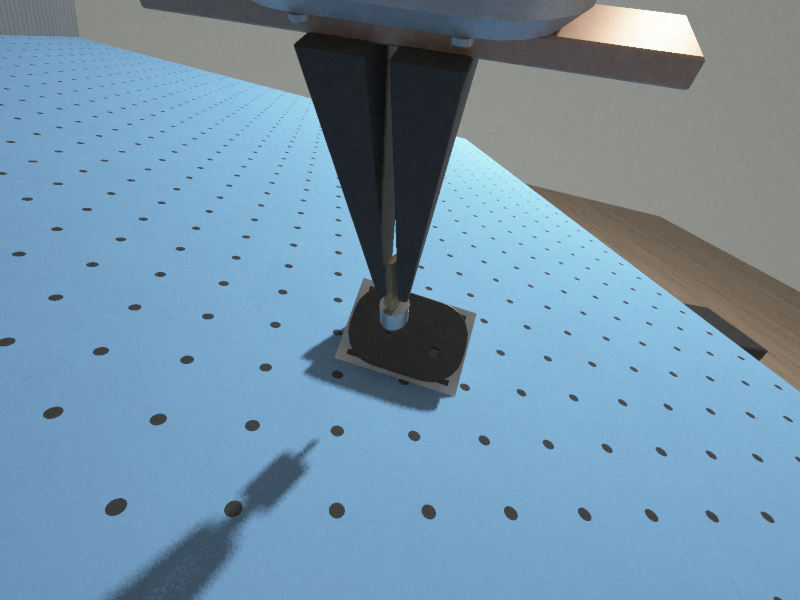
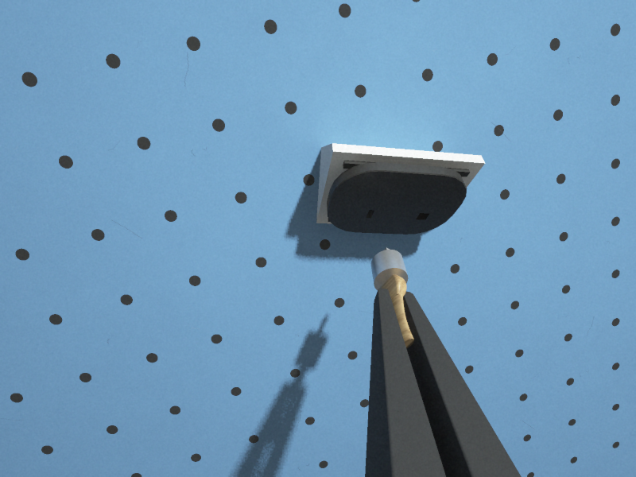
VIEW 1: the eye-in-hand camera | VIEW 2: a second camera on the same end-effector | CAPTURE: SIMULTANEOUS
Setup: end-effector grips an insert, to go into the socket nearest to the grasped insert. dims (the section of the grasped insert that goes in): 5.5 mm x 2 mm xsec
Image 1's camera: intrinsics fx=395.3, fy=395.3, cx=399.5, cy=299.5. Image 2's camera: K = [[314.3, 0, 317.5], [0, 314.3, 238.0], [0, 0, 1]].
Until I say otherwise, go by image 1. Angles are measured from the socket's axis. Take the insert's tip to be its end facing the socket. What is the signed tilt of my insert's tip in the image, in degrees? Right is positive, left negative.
2°
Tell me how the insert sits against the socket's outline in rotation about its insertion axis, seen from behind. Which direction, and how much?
Clockwise, 22 degrees
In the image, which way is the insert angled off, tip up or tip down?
Tip down
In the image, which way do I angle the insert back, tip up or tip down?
Tip up
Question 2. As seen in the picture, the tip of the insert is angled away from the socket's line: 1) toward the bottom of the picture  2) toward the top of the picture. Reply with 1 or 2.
1
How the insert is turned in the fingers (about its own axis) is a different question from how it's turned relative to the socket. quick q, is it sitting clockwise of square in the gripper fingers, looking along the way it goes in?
yes
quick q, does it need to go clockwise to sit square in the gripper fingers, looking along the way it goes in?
no
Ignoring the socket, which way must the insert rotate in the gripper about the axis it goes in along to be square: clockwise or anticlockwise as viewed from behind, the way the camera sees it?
anticlockwise
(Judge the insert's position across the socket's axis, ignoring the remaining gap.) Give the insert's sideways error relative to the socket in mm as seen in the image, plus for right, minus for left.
+2.9 mm
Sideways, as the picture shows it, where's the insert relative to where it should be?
Too far right
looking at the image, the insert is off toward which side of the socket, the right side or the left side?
the right side
